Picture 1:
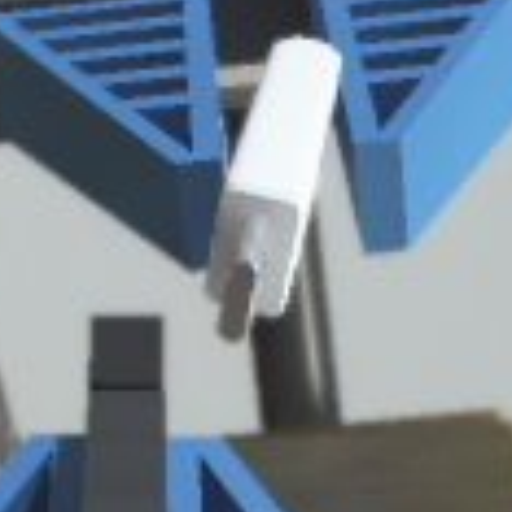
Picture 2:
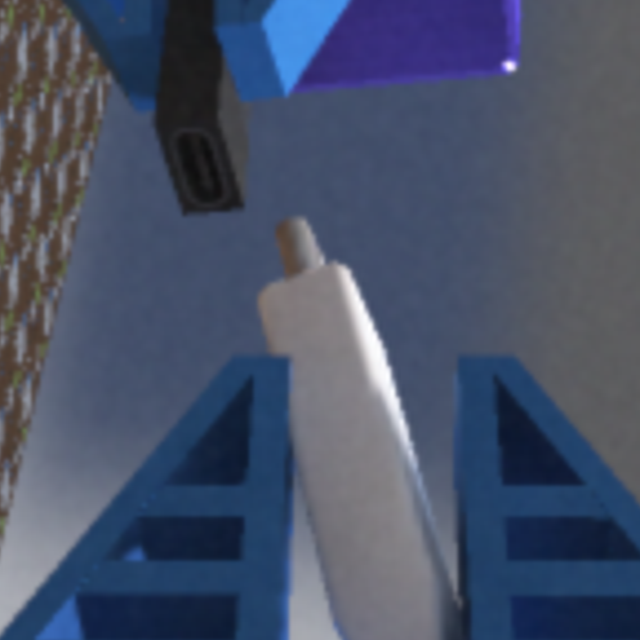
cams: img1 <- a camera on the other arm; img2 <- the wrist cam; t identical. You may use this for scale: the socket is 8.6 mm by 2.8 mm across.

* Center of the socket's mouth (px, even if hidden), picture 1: (126, 376)
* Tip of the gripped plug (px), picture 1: (237, 302)
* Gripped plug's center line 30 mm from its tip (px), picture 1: (293, 119)
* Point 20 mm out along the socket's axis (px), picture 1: (128, 228)
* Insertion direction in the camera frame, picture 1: [-0.04, 0.47, -0.88]
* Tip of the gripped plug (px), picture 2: (301, 250)
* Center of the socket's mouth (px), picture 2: (200, 167)
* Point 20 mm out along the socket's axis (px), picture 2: (182, 371)
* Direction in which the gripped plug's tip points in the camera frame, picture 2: [-0.21, -0.63, 0.75]
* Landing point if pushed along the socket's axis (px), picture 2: (304, 154)
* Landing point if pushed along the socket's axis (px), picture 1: (243, 380)
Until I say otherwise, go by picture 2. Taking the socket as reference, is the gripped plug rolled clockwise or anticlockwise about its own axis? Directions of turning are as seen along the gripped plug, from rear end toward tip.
Anticlockwise
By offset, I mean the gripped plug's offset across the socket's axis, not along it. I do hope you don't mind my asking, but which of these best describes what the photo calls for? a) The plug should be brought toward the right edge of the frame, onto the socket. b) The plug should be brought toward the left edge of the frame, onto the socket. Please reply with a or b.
b
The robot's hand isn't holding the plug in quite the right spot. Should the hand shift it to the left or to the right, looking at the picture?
It should shift it to the left.
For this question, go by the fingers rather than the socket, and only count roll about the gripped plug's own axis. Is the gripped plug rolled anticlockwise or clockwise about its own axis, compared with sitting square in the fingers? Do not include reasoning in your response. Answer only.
Anticlockwise
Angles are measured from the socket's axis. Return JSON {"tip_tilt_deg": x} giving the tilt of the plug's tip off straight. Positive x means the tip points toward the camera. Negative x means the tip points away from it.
{"tip_tilt_deg": -3}
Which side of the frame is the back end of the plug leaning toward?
Right
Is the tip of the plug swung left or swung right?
It's swung left.
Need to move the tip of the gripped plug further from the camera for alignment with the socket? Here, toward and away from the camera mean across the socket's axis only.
Yes
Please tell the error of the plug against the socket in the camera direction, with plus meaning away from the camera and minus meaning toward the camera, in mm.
-2 mm
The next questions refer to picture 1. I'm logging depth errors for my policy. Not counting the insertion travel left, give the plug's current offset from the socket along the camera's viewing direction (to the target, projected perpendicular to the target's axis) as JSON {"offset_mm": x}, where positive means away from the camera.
{"offset_mm": 1}
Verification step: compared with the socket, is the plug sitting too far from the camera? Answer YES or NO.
YES
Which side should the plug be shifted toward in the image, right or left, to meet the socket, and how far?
Left, 9 mm
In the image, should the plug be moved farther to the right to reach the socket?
No
